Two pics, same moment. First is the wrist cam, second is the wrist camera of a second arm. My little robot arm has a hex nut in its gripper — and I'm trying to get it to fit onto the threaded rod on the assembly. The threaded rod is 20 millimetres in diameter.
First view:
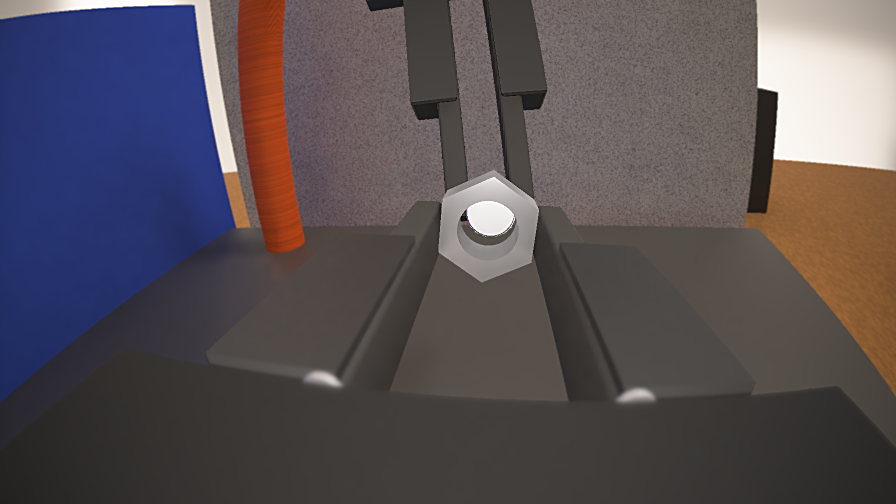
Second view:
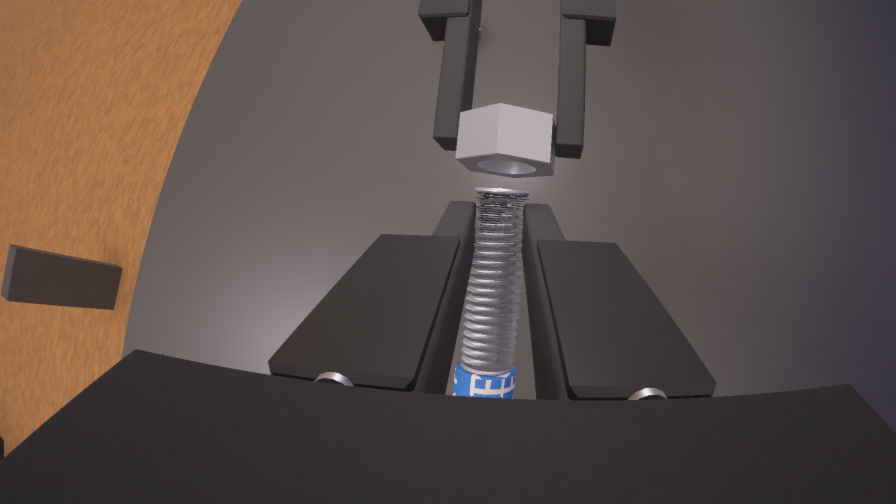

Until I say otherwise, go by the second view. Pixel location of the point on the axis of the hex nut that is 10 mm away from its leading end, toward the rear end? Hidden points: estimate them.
(508, 140)
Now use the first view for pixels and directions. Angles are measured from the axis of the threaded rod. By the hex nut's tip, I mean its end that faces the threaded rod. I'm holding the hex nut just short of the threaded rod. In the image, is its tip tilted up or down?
Up
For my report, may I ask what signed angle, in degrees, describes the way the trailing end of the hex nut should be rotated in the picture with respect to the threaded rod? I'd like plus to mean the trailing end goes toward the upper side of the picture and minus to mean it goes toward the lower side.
+7.4°
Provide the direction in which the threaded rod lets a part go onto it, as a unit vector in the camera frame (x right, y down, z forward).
[0.09, -0.19, 0.98]
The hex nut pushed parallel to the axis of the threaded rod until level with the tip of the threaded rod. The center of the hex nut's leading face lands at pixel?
(488, 216)
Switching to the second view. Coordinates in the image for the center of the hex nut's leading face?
(506, 167)
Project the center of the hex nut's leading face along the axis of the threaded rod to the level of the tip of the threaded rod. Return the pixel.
(504, 190)
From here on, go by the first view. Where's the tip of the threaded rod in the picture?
(490, 212)
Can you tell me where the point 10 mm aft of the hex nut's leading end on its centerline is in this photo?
(488, 226)
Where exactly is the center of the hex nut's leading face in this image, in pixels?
(488, 219)
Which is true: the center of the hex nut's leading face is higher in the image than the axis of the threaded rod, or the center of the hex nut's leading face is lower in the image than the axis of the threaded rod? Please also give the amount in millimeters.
1.6 mm lower
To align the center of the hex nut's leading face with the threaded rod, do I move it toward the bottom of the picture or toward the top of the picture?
up
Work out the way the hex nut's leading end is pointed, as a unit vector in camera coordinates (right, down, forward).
[0.10, -0.31, 0.94]
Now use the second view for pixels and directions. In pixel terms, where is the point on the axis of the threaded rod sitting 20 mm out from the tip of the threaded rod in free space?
(505, 133)
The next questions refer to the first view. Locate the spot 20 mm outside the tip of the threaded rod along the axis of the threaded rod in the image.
(490, 218)
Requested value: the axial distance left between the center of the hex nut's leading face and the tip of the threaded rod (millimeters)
8.1
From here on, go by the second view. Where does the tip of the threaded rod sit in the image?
(501, 189)
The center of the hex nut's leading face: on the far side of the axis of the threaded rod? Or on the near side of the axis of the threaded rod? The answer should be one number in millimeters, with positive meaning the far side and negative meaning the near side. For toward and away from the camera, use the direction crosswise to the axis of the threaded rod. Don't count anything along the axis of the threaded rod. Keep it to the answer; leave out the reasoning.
1.5
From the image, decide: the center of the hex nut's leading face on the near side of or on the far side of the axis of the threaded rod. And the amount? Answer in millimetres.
1.5 mm to the far side
